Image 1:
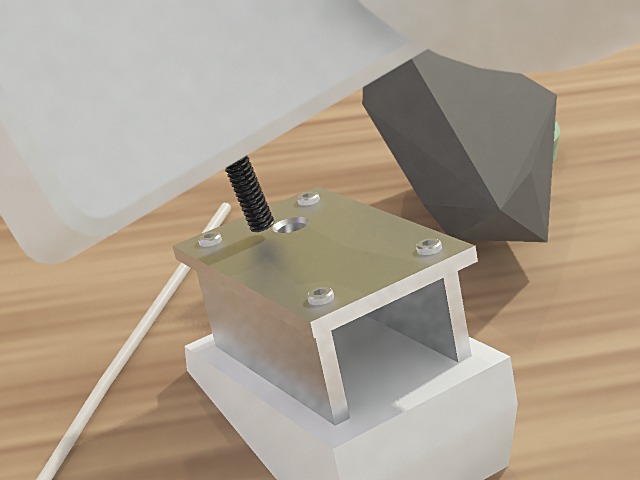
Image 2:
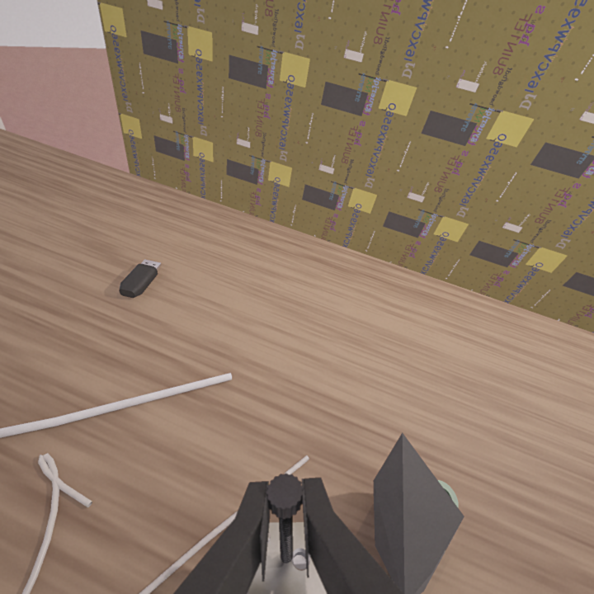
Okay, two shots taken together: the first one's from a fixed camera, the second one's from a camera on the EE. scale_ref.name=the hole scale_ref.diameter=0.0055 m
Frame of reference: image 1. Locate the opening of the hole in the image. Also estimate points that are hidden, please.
[290, 224]
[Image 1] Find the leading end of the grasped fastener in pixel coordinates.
[262, 226]
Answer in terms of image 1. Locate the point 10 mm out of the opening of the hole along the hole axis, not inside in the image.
[279, 175]
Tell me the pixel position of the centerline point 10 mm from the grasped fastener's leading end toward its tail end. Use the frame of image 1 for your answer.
[243, 179]
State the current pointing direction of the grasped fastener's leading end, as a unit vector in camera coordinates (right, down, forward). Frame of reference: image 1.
[0.33, 0.84, 0.43]
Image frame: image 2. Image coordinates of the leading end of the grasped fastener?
[286, 555]
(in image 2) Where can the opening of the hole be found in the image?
[300, 559]
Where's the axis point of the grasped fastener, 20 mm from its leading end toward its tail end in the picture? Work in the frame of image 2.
[285, 520]
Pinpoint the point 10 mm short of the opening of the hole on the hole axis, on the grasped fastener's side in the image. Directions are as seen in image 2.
[305, 542]
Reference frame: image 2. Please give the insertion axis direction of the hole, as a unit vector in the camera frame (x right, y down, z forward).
[-0.16, 0.92, 0.35]
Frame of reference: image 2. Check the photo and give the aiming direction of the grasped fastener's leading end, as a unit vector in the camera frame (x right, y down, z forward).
[0.00, 0.93, 0.36]
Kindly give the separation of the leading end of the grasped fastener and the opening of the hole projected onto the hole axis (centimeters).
0.19
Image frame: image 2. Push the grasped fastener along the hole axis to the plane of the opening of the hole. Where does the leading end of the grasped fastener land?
[286, 558]
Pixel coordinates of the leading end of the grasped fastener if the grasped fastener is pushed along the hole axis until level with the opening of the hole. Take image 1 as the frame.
[264, 235]
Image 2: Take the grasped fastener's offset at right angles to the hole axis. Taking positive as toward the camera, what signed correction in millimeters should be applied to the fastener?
-1.8 mm
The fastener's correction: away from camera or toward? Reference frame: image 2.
Away from the camera.
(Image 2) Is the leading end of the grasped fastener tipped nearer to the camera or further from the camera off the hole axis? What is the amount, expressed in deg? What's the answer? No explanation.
3° further
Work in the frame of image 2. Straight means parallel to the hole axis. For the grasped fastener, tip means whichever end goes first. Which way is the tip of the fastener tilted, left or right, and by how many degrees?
Right, 9 degrees
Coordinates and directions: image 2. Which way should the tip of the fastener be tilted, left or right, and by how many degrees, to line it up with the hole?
Left, 9 degrees
